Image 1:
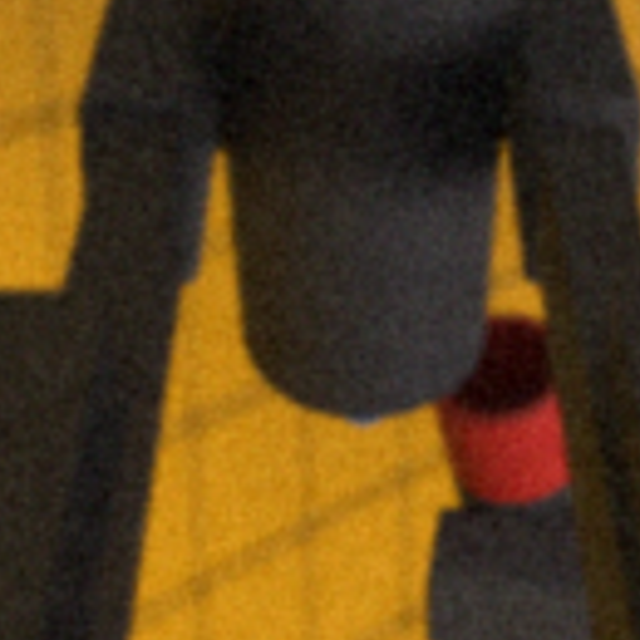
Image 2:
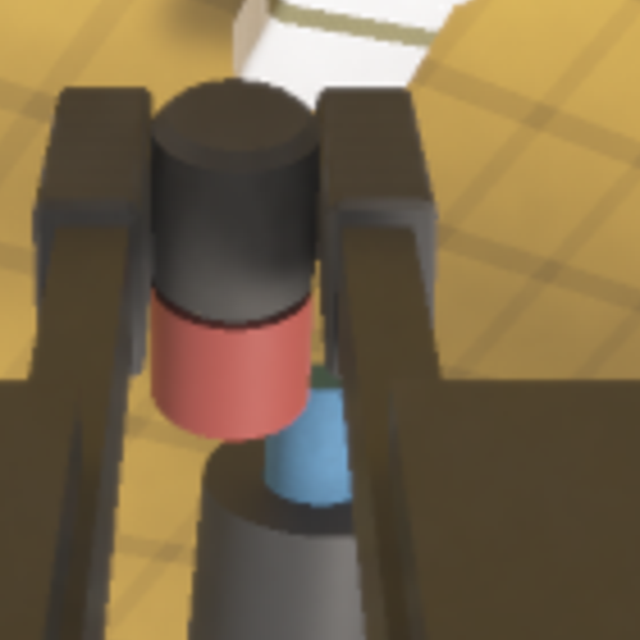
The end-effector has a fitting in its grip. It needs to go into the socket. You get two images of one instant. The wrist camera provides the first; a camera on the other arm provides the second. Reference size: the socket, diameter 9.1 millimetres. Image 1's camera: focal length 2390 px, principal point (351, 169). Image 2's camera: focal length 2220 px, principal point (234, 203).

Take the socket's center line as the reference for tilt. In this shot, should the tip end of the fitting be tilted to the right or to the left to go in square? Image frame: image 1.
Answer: It should be tilted to the right.
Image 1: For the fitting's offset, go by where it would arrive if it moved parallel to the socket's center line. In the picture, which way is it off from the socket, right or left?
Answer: left
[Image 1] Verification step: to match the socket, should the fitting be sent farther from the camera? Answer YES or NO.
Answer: YES
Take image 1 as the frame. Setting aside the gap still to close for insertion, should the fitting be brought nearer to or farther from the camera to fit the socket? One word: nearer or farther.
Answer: farther
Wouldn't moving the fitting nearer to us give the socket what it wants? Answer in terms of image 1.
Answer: No
